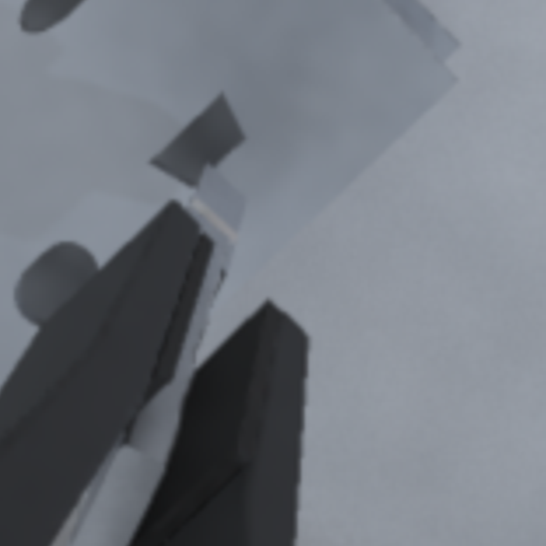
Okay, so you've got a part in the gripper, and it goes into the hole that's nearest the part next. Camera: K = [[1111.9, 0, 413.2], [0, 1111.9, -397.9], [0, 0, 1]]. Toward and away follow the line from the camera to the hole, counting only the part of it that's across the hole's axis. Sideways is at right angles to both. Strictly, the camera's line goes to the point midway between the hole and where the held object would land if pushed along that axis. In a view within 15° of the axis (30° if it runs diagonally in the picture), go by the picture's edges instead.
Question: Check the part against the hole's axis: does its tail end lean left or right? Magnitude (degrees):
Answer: 4 degrees right

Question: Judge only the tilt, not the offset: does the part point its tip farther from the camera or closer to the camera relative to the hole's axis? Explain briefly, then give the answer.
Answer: Tip at (208, 219)
30 mm back along its center line: (153, 392)
If it were straight, that would be at (137, 374)
The difference has a component of 8.6 px farther from the camera
At about 9.1 px/mm, that's 8.6 / 9.1 = 0.9 mm
Its tail end leans asin(0.9 / 30) = 2° that way, so its tip points closer to the camera
Final answer: Closer

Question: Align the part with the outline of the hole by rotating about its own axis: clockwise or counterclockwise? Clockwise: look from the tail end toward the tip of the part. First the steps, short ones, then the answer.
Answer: Across its tip, its midline runs from (185, 209) to (230, 230)
Matched to the hole, that would run from (190, 202) to (225, 236)
So it's rolled about 20° counterclockwise
Final answer: Clockwise

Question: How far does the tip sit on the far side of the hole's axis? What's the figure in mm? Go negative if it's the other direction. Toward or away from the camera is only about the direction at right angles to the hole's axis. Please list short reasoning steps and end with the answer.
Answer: Tip at (208, 219), hole at (202, 145)
Gap along the axis ≈ 9.4 mm
Pushed straight in, it lands at (224, 182)
Its miss has a component of 22.6 px farther from the camera
Scale that way ≈ 6.89 px/mm
Offset = 22.6 / 6.89 = 3.3 mm
Final answer: 3.3
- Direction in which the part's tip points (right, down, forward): [0.01, -0.06, 1.00]
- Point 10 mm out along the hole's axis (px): (183, 182)
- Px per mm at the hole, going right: 7.0
